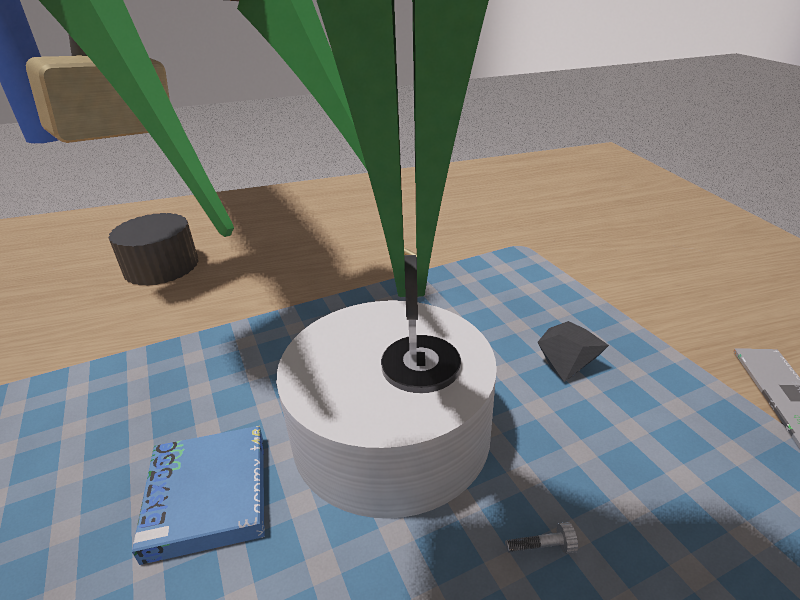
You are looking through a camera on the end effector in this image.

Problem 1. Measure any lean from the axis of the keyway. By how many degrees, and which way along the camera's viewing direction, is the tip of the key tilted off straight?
21° away from the camera
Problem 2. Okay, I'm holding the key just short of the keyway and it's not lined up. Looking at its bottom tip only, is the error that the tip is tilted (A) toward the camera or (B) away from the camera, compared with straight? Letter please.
B
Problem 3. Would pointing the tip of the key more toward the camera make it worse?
No
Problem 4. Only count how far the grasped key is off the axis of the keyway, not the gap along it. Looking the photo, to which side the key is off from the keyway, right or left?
Left
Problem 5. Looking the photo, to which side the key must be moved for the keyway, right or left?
Right
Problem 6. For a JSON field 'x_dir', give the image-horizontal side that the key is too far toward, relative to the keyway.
left
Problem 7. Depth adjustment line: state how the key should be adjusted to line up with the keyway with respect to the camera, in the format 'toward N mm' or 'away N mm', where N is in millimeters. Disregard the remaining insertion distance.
toward 2.3 mm
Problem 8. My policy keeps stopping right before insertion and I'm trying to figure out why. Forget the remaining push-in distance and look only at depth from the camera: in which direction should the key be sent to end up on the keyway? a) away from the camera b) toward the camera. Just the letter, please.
b
